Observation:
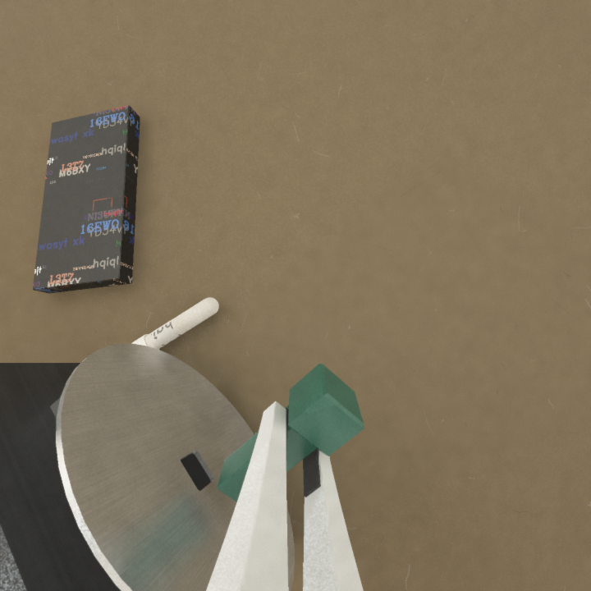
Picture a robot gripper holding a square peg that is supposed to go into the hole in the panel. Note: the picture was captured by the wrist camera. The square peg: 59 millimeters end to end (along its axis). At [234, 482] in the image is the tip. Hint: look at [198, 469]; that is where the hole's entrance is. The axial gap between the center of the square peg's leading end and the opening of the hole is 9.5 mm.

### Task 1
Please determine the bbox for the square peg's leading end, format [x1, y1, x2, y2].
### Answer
[216, 458, 249, 507]
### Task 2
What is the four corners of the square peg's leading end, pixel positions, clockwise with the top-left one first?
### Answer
[224, 458], [249, 476], [244, 507], [216, 488]
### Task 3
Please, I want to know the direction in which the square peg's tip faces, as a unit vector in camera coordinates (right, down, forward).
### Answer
[-0.70, 0.68, 0.24]
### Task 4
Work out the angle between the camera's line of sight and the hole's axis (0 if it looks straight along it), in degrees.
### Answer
59 degrees
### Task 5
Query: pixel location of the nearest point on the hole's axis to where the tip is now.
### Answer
[215, 454]
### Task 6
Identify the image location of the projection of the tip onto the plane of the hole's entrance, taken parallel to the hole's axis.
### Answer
[216, 497]
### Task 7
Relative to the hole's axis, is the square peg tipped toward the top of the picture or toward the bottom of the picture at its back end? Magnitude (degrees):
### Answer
0 degrees
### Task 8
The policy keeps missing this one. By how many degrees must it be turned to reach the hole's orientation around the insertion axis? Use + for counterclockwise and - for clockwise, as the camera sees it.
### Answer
-30°
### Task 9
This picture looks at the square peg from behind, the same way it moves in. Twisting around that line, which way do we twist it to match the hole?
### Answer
Clockwise.
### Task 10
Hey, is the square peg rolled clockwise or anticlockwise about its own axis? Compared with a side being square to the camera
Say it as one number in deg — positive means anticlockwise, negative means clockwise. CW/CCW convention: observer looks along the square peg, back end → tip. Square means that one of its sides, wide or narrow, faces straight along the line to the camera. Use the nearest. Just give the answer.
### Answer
32
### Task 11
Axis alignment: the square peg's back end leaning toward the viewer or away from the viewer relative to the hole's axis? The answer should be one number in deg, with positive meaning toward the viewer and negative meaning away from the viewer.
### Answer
13
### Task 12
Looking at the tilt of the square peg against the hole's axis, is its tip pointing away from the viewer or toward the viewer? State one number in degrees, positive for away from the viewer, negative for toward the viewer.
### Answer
13
